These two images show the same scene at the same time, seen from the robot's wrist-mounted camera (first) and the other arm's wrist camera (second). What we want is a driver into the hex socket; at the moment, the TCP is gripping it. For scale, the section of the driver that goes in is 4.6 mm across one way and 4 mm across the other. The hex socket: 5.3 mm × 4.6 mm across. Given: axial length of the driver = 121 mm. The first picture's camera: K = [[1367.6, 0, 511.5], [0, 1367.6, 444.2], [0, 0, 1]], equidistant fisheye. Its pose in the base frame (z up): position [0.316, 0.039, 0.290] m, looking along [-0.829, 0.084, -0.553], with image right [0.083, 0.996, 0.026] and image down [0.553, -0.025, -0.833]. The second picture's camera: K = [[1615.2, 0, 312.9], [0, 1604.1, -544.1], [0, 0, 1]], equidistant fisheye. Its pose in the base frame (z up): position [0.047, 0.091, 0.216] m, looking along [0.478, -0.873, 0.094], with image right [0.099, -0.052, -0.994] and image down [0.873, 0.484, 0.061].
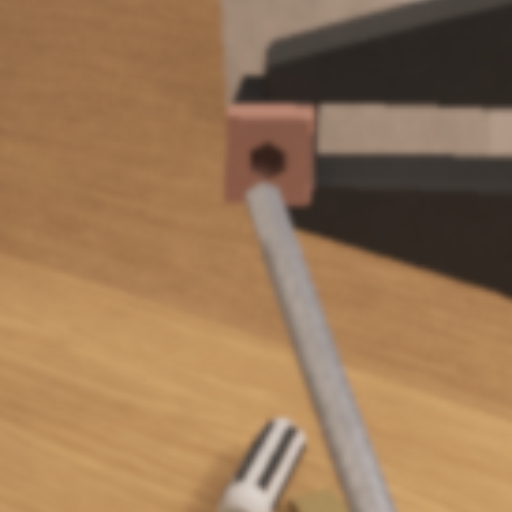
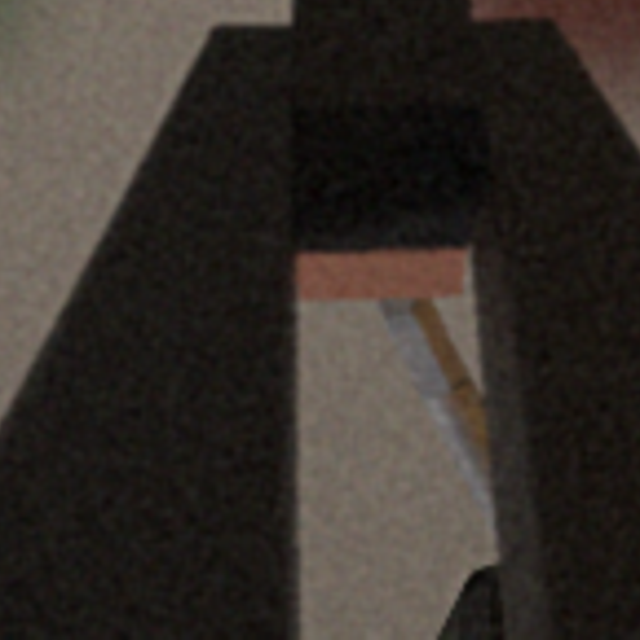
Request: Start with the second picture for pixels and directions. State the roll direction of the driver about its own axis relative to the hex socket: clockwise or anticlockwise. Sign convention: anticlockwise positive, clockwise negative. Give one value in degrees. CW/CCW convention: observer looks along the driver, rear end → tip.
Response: 6
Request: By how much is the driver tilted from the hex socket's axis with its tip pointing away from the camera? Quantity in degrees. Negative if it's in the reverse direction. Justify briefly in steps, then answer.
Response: Tip at (399, 296)
20 mm back along its center line: (477, 449)
If it were straight, that would be at (393, 406)
The difference has a component of 51.1 px nearer to the camera
At about 9.73 px/mm, that's 51.1 / 9.73 = 5.3 mm
Its rear end leans asin(5.3 / 20) = 15° that way, so its tip points further from the camera
Final answer: 15
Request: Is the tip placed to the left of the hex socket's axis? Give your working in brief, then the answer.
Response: Tip at (399, 296), hex socket at (378, 238)
Gap along the axis ≈ 8.8 mm
Pushed straight in, it lands at (403, 238)
Its miss has a component of 24.8 px to the right
Scale that way ≈ 13.45 px/mm
Offset = 24.8 / 13.45 = 1.8 mm
Final answer: no
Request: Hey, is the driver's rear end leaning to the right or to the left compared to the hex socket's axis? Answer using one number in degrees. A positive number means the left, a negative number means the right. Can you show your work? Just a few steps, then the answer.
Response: Tip at (399, 296)
20 mm back along its center line: (477, 449)
If it were straight, that would be at (393, 406)
The difference has a component of 84.1 px to the right
At about 11.61 px/mm, that's 84.1 / 11.61 = 7.2 mm
Its rear end leans asin(7.2 / 20) = 21° that way, so its tip points to the left
Final answer: -21
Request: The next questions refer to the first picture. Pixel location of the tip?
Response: (261, 196)
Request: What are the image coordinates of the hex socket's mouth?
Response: (267, 161)
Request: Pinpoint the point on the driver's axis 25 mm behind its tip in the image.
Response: (309, 334)
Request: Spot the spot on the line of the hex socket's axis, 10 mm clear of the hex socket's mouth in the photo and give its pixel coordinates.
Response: (260, 184)
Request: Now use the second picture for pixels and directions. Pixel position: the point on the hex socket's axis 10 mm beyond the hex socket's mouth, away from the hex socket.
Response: (376, 304)
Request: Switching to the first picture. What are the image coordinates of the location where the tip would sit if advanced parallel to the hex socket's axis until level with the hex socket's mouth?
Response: (267, 174)
